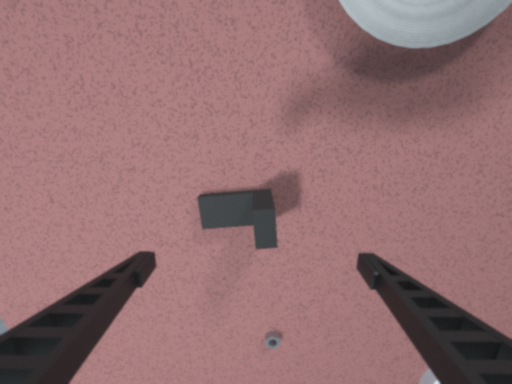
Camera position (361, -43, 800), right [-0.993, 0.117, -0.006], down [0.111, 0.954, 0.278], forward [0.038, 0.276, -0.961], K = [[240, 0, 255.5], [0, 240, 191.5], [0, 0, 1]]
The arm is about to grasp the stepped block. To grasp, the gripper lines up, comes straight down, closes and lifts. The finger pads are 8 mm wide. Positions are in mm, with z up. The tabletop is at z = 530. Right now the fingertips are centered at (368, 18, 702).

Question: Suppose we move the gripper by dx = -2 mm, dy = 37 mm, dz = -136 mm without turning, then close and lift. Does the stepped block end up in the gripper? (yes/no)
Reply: yes

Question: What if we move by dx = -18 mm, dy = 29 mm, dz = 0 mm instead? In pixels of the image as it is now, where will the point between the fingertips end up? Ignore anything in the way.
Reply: (298, 307)

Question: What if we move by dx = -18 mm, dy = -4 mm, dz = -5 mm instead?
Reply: (293, 243)

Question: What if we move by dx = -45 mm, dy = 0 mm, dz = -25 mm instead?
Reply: (337, 227)
